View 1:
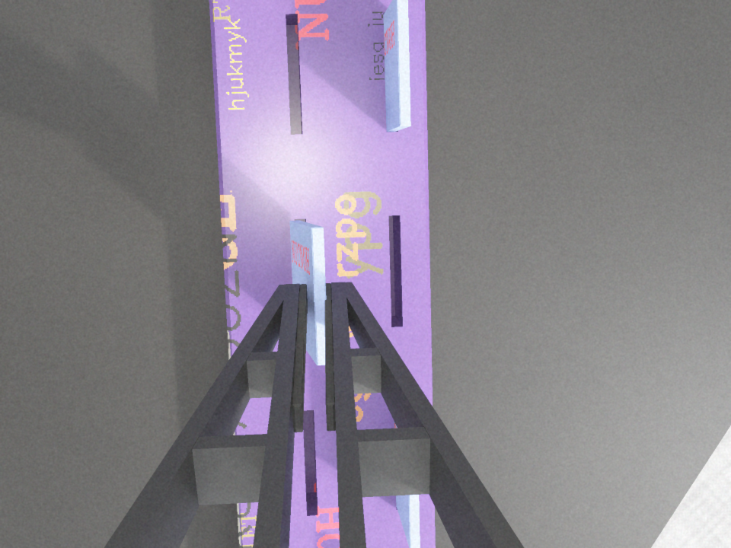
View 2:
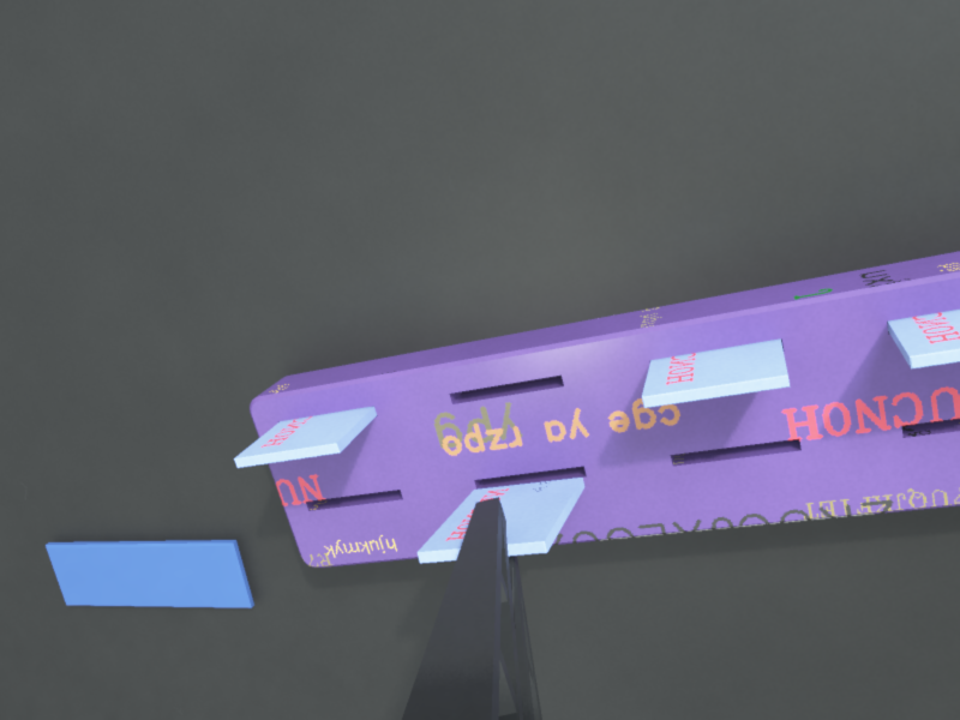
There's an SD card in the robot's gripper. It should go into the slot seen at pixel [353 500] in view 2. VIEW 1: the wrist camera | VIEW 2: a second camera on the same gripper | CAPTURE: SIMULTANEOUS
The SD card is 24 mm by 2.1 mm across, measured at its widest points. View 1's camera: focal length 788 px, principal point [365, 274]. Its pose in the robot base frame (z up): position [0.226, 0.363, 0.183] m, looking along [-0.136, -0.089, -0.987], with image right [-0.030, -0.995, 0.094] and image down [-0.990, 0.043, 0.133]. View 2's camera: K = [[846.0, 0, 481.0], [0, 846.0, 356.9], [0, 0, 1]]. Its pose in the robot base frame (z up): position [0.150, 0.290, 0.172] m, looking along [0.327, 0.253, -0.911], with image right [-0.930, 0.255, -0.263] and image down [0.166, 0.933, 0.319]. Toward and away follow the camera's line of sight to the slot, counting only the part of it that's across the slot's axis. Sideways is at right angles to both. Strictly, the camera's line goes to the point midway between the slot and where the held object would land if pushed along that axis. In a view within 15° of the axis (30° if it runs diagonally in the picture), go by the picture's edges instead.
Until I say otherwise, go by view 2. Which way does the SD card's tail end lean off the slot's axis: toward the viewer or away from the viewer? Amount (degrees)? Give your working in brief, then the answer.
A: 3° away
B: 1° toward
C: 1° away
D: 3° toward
Leading end at [528, 488]
10 mm back along its center line: [515, 505]
If it were straight, that would be at [517, 511]
The difference has a component of 2.8 px toward the viewer
At about 4.35 px/mm, that's 2.8 / 4.35 = 0.6 mm
Its tail end leans asin(0.6 / 10) = 3° that way, so its leading end points away from the viewer
Answer: D

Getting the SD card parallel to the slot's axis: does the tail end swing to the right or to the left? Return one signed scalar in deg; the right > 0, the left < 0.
+6

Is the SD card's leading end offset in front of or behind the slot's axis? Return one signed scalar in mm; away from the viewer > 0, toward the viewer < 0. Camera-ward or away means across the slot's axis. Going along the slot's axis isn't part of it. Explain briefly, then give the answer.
Leading end at [528, 488], slot at [353, 500]
Gap along the axis ≈ 2.1 mm
Pushed straight in, it lands at [530, 483]
Its miss has a component of 113.3 px toward the viewer
Scale that way ≈ 3.86 px/mm
Offset = 113.3 / 3.86 = 29.4 mm
Answer: -29.4

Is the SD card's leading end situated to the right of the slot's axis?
yes

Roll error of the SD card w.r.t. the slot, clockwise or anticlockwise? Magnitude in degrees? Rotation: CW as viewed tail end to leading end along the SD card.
0°

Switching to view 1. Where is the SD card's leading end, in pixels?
[297, 277]

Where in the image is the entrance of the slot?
[294, 74]

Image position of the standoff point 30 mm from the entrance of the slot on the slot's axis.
[294, 54]

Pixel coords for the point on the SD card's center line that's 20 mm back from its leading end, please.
[310, 288]

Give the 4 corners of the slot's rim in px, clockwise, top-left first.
[285, 13], [297, 13], [302, 134], [290, 134]

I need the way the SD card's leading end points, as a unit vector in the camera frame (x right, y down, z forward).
[-0.21, -0.10, 0.97]

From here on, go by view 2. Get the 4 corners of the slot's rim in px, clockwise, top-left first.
[305, 501], [400, 489], [403, 499], [308, 511]

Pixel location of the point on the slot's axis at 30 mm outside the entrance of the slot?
[291, 573]

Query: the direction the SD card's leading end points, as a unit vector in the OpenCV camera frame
[0.31, -0.21, 0.93]

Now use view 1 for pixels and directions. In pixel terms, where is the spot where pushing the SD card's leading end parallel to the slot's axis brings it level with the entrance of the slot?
[296, 275]
